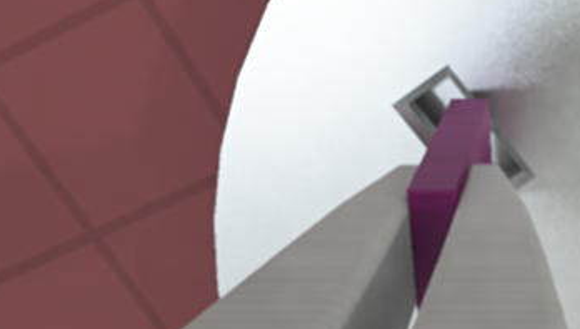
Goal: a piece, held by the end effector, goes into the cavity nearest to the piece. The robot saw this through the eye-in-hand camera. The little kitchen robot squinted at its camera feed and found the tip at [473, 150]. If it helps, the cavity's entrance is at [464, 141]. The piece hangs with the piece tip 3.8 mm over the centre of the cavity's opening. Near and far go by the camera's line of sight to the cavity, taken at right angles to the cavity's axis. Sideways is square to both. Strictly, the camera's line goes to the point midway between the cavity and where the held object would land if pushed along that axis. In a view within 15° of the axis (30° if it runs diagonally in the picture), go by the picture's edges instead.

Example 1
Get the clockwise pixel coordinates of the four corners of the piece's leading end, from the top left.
[451, 98], [489, 98], [494, 201], [457, 201]
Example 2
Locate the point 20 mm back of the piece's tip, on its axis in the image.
[458, 191]
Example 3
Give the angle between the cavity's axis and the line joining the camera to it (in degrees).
21
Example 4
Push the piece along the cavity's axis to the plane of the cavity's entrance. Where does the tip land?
[475, 144]
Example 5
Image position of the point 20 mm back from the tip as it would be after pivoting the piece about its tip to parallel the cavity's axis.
[458, 191]
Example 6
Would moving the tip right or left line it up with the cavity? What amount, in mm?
2.1 mm left
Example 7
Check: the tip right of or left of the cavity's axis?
right
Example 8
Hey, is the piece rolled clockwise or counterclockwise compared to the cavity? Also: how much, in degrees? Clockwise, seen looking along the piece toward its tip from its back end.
35° clockwise
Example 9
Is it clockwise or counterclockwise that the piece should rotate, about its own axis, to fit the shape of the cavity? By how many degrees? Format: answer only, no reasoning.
35° counterclockwise
